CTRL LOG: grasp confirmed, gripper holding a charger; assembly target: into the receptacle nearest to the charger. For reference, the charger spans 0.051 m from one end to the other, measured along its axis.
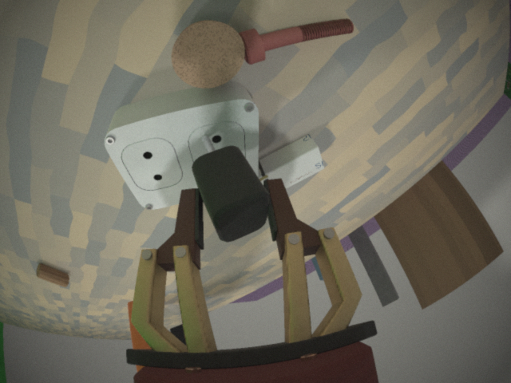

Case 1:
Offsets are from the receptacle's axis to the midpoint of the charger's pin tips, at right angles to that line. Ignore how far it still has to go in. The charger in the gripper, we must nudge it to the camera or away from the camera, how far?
Away from the camera, 3.8 mm.
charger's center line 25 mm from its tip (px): (223, 181)
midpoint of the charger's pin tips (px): (207, 150)
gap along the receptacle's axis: 1.1 mm
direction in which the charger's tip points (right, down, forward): [-0.45, -0.74, 0.50]
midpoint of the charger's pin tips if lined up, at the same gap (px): (218, 152)
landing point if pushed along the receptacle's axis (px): (207, 149)
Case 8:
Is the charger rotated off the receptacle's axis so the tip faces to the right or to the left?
left
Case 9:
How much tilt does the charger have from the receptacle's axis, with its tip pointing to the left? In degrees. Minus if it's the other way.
+10.3
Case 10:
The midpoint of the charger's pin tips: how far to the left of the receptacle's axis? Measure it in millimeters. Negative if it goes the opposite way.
+6.3
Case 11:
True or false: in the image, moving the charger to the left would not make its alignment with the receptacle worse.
False
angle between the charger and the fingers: 19.1 degrees
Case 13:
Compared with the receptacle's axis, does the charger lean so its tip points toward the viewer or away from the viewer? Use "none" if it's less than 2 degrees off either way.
toward
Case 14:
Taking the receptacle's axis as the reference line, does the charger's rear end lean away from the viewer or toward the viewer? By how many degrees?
away, 3.8 degrees
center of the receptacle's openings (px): (218, 151)
